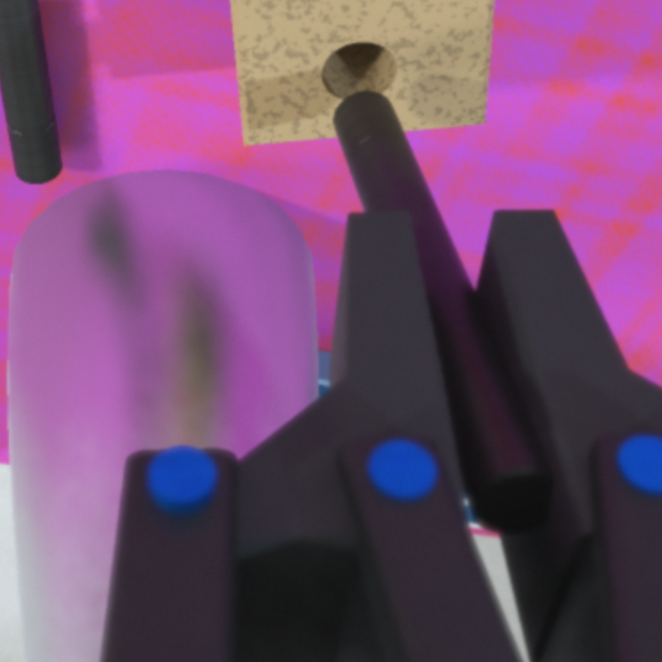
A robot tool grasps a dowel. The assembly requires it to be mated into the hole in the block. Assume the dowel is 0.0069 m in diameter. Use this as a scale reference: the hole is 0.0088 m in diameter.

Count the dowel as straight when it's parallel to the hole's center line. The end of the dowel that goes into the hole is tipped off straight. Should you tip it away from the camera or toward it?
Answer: toward
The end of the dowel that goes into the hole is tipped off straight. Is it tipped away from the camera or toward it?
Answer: away
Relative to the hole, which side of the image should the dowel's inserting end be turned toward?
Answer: Right
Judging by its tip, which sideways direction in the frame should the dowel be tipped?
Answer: Right
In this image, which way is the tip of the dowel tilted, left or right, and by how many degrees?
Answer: Left, 6 degrees
